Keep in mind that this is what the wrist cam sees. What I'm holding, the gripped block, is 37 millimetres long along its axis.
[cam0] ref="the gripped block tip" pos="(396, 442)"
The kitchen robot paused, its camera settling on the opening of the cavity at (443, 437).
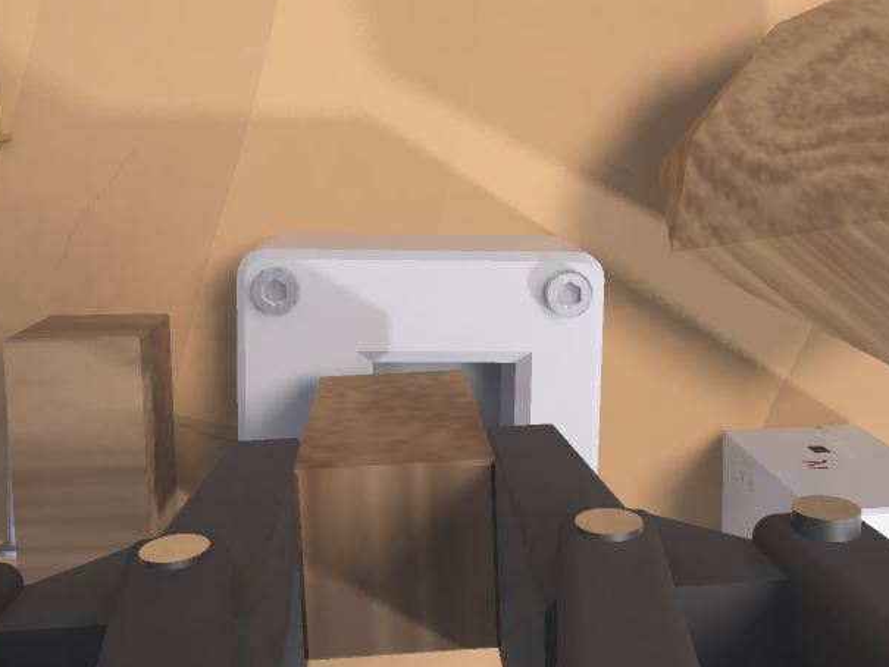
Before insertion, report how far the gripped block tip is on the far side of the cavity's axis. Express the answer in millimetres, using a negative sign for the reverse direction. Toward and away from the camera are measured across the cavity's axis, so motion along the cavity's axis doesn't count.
-2

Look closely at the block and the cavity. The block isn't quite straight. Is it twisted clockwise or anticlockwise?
anticlockwise

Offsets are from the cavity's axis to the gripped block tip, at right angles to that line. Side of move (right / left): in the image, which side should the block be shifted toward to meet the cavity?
Right

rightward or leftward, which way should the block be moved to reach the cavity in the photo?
rightward
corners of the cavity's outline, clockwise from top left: (370, 365), (517, 365), (513, 506), (369, 507)
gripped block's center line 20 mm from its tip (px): (397, 497)
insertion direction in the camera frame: [-0.06, -0.12, 0.99]
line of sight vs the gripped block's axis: 18°
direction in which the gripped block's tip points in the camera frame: [-0.06, -0.12, 0.99]
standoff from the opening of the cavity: 7 mm
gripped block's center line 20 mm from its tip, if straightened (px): (397, 497)
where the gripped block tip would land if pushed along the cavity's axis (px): (395, 426)
